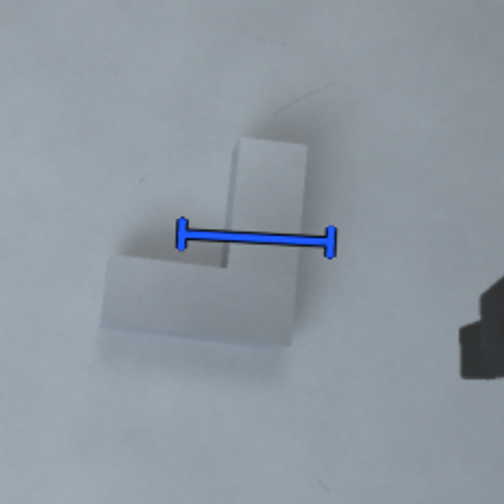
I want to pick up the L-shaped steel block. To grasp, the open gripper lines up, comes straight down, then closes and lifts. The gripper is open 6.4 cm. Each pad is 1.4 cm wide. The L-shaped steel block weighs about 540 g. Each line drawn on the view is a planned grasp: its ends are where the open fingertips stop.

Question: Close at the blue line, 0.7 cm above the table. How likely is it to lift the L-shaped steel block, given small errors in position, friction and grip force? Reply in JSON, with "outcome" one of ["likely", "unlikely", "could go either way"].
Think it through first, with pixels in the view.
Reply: Open fingertips: (181, 233) and (330, 242)
Way in: clear.
The fingers overlap it by 1.1 cm from their tips.
Width at the pads: 2.9 cm
Once gripped, the pads press on it head-on.
Weight: about 540 g
Center of mass: (225, 263), 2.0 cm horizontally from the middle of where it's gripped
The pads can hold that.
Answer: {"outcome": "likely"}
